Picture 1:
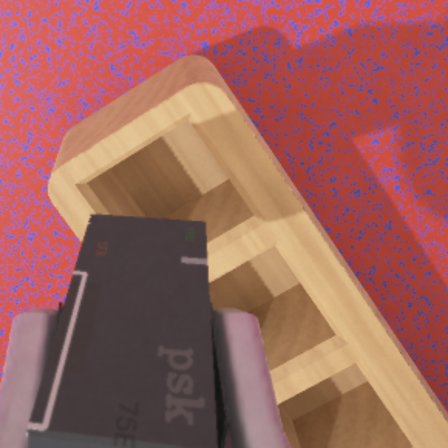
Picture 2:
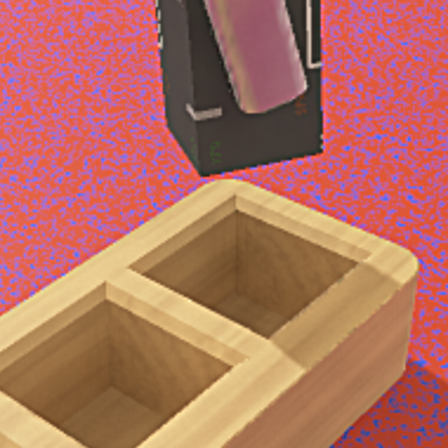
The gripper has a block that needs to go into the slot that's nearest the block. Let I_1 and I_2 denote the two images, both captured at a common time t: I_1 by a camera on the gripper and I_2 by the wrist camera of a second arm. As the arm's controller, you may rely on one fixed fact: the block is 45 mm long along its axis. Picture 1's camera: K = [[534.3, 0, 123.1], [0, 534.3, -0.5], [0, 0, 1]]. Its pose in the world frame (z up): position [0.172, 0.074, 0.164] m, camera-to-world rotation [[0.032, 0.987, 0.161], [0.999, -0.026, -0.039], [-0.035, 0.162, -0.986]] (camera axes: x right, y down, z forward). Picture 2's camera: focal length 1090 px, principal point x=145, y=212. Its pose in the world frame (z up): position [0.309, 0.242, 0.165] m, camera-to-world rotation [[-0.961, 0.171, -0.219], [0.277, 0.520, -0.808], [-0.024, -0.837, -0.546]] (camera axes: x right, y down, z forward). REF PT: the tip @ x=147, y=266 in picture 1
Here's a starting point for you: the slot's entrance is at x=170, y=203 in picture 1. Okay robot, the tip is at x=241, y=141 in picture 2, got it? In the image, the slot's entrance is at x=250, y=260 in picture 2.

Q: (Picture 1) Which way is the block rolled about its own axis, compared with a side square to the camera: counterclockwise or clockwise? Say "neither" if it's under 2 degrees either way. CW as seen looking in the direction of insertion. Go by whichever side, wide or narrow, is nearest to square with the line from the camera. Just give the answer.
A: Counterclockwise
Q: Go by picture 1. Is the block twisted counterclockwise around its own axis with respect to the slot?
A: No
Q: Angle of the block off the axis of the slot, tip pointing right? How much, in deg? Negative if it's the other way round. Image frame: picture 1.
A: 5
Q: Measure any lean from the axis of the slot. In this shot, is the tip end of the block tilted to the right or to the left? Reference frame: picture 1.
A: It's tilted to the right.
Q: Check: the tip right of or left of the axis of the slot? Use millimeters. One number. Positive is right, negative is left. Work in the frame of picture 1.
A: -6.1
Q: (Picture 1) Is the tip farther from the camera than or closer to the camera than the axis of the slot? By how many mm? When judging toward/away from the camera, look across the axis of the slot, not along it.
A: Farther, 0.1 mm
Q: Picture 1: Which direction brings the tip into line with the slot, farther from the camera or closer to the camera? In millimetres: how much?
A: Closer, 0.1 mm
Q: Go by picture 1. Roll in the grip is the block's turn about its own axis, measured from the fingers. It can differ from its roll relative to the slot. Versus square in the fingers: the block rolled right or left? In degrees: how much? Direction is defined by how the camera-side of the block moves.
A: 0 degrees
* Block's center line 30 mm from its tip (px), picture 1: x=132, y=401
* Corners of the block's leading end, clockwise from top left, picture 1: x=93, y=214, x=203, y=222, x=200, y=316, x=95, y=307
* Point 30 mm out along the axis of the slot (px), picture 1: x=178, y=286
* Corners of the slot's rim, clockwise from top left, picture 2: x=140, y=266, x=236, y=201, x=360, y=254, x=267, y=330
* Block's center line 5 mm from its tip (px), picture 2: x=240, y=117
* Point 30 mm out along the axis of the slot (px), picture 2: x=255, y=125
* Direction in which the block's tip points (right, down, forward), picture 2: [0.09, 0.87, 0.49]
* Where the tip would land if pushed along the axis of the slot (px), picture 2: x=238, y=243
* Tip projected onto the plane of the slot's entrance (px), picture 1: x=146, y=204
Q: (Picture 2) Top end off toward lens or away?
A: away
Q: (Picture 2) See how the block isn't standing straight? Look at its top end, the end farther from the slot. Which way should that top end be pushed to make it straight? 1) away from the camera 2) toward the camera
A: 2
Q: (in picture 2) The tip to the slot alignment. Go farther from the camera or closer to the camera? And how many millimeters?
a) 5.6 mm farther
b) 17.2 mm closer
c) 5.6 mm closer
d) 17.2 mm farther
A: c
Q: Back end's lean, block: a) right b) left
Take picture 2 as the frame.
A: b
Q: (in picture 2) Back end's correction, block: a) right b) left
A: a
